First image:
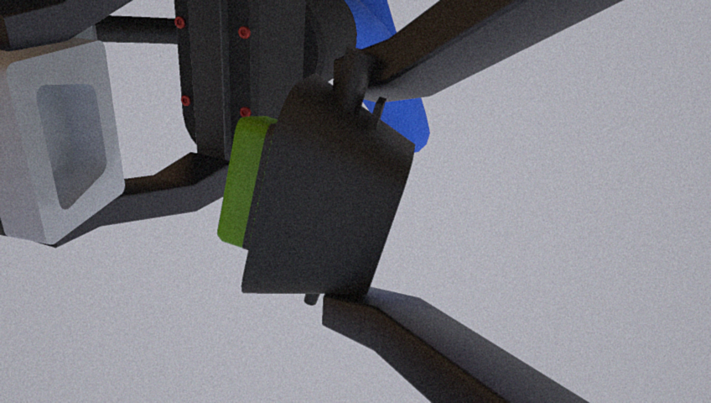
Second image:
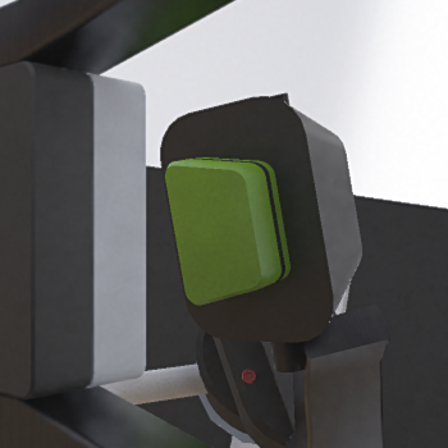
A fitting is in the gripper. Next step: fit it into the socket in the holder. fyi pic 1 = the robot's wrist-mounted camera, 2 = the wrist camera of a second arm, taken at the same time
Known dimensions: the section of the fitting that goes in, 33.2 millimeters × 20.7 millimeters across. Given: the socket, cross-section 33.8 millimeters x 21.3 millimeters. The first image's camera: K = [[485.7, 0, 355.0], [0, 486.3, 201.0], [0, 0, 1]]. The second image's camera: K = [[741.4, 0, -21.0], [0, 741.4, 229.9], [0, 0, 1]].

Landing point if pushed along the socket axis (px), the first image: [70, 142]
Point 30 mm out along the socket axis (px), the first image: [182, 157]
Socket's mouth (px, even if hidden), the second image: [66, 230]

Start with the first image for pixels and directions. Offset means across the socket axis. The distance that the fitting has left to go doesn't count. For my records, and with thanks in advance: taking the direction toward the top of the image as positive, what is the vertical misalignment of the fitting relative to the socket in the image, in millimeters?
-1 mm

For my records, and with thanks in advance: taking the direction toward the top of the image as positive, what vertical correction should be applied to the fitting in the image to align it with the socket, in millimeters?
+1 mm
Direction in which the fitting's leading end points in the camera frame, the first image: [-0.95, -0.31, 0.03]
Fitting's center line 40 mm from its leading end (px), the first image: [390, 218]

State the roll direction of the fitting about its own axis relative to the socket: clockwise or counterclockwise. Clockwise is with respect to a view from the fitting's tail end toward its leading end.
Clockwise

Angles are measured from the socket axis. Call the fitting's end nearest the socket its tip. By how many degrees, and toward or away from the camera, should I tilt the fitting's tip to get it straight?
4 degrees, away from the camera.

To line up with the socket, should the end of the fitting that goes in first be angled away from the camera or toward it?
away
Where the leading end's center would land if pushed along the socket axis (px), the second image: [56, 232]

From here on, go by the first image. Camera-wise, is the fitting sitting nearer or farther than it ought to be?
nearer

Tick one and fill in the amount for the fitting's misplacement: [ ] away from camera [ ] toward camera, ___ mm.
Toward camera, 2 mm
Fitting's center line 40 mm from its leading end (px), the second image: [303, 205]
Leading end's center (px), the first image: [241, 169]
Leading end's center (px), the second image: [212, 231]
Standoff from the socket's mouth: 47 mm
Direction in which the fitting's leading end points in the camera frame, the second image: [-0.77, 0.17, -0.62]

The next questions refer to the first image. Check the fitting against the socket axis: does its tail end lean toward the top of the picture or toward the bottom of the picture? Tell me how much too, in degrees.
Down, 9 deg
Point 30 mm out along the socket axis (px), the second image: [172, 230]
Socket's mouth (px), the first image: [77, 140]

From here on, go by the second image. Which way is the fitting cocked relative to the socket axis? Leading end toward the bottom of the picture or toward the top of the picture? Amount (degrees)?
Down, 10 deg

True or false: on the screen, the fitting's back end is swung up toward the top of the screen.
True

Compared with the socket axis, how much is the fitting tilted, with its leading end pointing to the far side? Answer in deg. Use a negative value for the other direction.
-1

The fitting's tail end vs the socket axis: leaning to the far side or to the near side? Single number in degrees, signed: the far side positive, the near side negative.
1
